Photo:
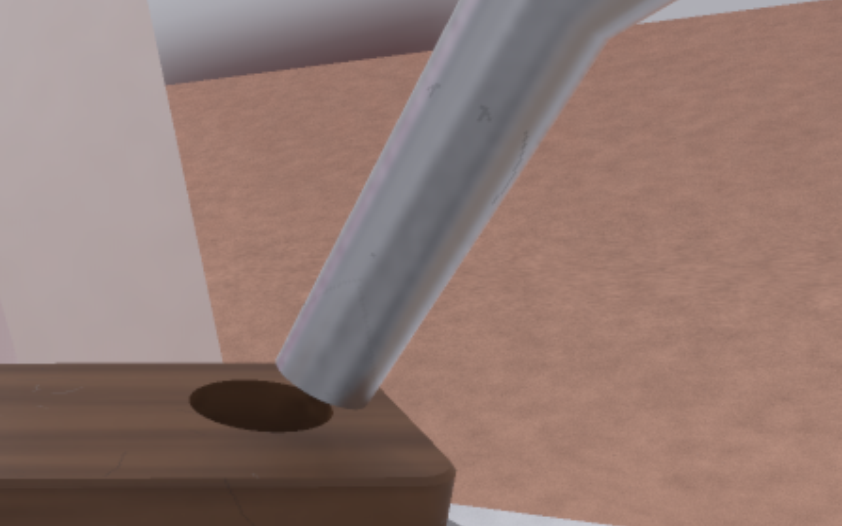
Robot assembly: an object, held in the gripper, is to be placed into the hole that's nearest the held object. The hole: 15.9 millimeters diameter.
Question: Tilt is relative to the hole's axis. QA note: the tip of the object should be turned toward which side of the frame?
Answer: Right
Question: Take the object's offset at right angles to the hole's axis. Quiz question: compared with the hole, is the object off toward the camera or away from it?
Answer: Toward it
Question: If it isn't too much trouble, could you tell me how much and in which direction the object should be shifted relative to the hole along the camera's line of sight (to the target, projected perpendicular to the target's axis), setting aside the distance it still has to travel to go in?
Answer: 6.2 mm away from the camera
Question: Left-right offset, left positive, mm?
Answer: -6.1 mm
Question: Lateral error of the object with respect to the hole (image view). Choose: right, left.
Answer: Right
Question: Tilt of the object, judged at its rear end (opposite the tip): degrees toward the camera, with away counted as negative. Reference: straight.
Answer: 2°
